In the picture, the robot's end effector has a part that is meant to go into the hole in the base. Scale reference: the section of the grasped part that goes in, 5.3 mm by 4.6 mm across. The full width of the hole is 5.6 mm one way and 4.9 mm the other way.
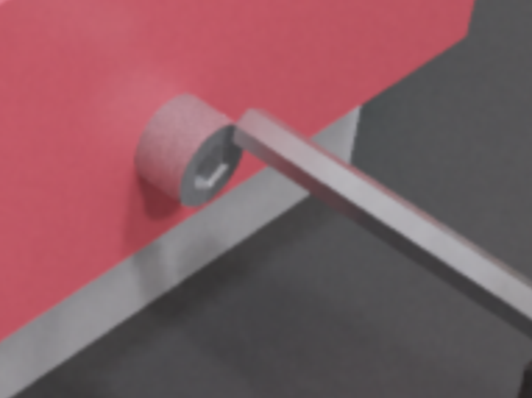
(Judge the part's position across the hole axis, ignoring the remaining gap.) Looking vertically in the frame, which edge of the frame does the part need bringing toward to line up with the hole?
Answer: The bottom edge
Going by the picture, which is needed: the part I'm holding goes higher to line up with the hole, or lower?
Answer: lower
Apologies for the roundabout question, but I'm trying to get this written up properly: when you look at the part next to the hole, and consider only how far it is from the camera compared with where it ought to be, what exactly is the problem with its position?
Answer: It's too close to the camera
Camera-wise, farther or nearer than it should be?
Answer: Nearer
